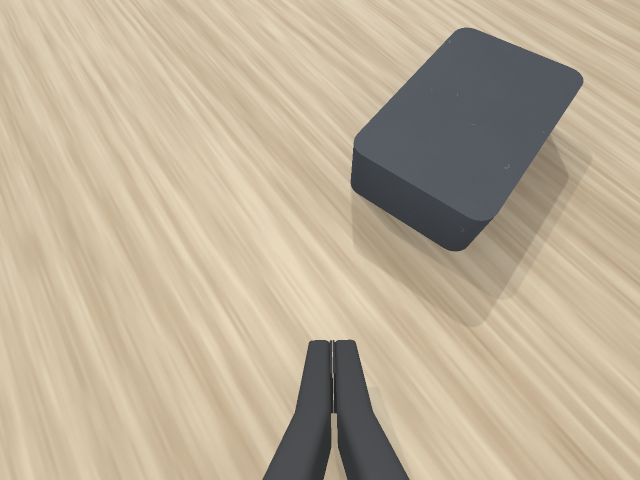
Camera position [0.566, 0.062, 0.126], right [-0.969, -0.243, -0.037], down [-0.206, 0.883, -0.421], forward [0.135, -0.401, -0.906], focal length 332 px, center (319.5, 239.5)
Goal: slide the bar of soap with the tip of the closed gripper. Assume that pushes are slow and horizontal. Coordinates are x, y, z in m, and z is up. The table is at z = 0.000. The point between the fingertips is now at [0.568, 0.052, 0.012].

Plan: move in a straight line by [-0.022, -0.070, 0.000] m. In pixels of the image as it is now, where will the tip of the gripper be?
[426, 193]

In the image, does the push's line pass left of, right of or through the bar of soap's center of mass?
Through it

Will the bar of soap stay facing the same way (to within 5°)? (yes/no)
yes
